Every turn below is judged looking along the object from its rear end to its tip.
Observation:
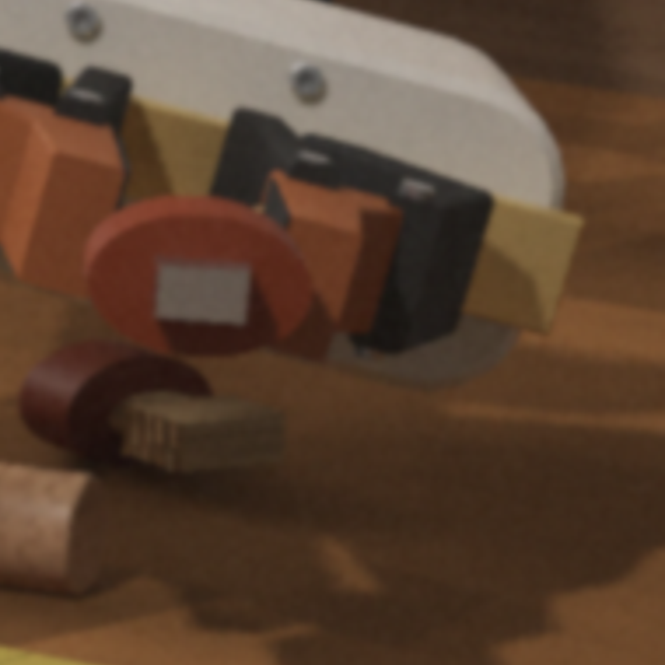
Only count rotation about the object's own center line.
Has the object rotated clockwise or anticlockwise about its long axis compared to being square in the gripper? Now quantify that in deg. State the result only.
11 deg clockwise
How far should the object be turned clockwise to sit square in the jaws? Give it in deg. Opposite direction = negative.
-11
